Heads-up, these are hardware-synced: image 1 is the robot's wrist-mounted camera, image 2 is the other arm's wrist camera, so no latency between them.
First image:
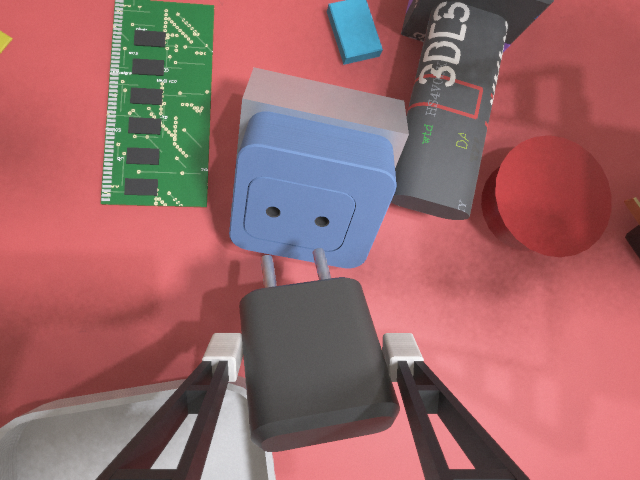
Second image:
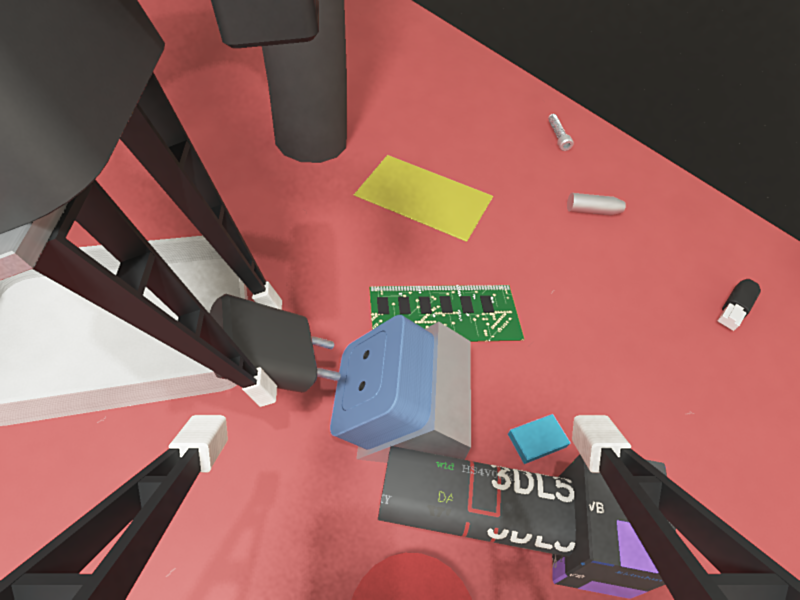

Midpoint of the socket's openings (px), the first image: (297, 216)
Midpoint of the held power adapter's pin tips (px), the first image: (292, 254)
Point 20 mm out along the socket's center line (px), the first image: (292, 255)
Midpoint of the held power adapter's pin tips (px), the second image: (335, 360)
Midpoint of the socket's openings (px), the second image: (364, 370)
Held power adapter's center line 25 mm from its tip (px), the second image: (294, 351)
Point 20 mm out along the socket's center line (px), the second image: (333, 354)
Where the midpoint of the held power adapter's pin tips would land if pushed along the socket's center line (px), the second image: (359, 373)
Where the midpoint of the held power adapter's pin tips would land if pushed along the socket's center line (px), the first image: (296, 224)

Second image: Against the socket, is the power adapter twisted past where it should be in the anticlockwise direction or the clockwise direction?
anticlockwise

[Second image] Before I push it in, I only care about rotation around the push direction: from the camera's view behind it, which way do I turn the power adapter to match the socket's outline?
Clockwise

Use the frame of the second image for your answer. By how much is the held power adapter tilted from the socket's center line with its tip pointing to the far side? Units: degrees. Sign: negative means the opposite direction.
+9.4

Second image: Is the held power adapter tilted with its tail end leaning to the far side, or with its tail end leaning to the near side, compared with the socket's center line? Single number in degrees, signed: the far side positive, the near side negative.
-9.4

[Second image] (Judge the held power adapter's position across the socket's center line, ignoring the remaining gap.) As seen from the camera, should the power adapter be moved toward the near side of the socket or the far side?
near

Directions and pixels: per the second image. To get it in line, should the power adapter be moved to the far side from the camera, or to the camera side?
To the camera side, 3 mm.

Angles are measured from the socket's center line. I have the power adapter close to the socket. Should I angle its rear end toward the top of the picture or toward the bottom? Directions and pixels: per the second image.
Top

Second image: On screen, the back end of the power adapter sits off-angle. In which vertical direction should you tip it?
Up
